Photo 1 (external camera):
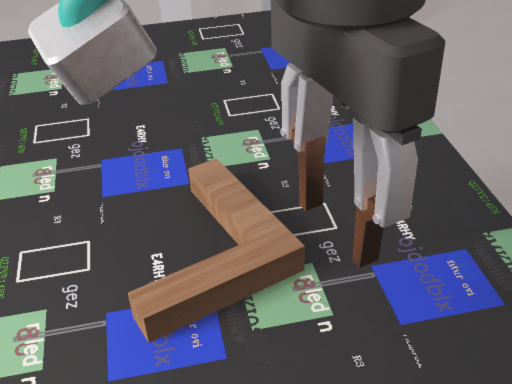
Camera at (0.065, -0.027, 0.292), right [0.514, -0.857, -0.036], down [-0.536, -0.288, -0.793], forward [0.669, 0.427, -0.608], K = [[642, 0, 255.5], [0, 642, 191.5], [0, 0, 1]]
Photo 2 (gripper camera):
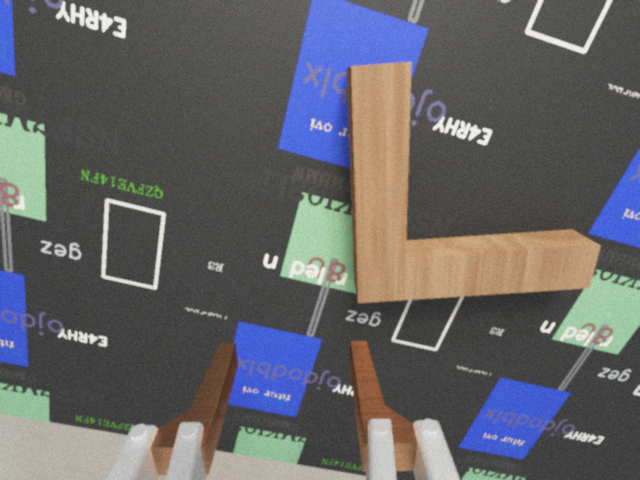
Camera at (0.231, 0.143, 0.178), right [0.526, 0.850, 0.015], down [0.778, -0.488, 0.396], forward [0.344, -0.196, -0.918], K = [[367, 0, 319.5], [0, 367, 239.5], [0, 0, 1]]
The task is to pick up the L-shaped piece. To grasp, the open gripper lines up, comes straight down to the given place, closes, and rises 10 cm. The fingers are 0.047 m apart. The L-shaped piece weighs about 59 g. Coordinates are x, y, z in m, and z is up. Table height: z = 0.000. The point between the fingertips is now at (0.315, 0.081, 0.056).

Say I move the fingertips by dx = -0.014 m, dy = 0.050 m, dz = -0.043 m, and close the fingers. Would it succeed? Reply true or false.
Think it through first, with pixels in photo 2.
Open fingertips: (318, 230) and (415, 229)
Their height above the table: 0.013 m
Way in: clear.
The fingers overlap it by 0.008 m from their tips.
Width at the pads: 0.023 m
Once gripped, the pads press on it head-on.
Weight: about 59 g
Center of mass: (432, 226), 0.027 m horizontally from the middle of where it's gripped
The pads can hold that.
Answer: true

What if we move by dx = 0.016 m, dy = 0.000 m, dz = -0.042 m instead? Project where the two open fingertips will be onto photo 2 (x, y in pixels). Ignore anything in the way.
(269, 320) and (357, 319)

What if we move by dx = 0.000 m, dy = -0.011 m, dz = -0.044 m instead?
(236, 307) and (324, 305)

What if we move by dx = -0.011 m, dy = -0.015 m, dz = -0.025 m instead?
(207, 317) and (305, 316)

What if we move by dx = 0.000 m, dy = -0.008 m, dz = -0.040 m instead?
(239, 309) and (329, 307)

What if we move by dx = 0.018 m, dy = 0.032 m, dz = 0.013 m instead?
(326, 375) and (447, 373)

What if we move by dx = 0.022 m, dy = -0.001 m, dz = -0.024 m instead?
(270, 352) and (365, 350)

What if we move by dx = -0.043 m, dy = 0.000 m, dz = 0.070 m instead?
(40, 446) and (273, 442)
